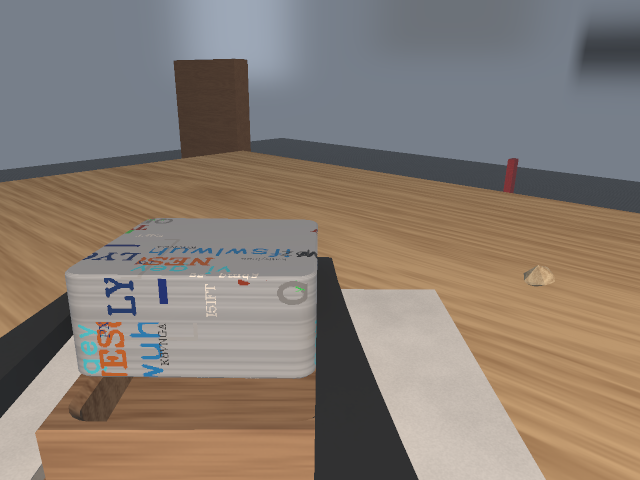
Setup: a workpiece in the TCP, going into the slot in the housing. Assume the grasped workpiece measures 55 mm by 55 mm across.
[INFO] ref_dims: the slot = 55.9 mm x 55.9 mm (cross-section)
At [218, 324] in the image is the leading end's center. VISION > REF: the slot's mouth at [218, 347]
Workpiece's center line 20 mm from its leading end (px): [215, 256]
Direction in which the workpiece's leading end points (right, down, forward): [-0.01, 0.96, 0.27]
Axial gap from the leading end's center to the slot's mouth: 6.1 mm
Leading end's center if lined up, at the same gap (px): [217, 328]
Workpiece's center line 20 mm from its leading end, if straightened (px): [214, 258]
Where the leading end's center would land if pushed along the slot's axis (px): [220, 343]

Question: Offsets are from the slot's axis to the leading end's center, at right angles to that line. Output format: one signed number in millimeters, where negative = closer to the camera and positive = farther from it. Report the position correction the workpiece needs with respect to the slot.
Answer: -1.9

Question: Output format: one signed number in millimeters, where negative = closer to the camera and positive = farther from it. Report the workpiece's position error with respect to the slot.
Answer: 1.9

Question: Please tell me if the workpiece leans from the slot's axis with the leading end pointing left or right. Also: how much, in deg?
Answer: Left, 1°

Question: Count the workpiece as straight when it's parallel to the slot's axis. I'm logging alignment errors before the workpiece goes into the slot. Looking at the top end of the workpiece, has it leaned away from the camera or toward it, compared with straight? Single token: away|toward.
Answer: away

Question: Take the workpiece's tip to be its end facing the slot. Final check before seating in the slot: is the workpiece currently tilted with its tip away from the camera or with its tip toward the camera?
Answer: It is tilted with its tip 4° toward the camera.
